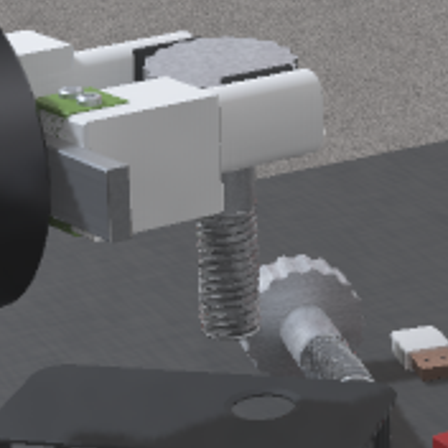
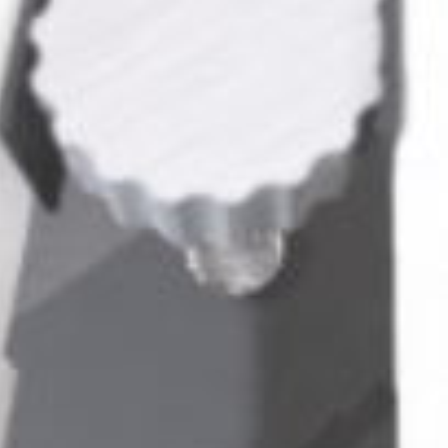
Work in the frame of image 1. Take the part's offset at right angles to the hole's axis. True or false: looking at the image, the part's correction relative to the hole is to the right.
True
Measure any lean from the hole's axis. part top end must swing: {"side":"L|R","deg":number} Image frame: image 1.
{"side":"L","deg":2}
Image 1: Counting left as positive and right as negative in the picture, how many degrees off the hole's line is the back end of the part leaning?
-2°
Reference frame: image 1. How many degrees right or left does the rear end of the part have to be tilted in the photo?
2° left.
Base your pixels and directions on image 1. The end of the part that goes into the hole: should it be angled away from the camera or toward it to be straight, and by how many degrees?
Toward the camera, 4°
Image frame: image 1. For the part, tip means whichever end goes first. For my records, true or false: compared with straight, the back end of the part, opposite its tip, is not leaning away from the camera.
True
